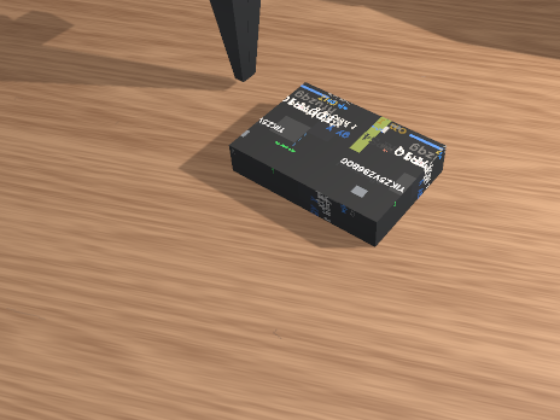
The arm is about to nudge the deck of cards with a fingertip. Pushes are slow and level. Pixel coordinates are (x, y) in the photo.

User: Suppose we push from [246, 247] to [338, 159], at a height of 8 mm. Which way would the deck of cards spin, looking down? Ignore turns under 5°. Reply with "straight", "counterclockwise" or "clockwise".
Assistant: straight
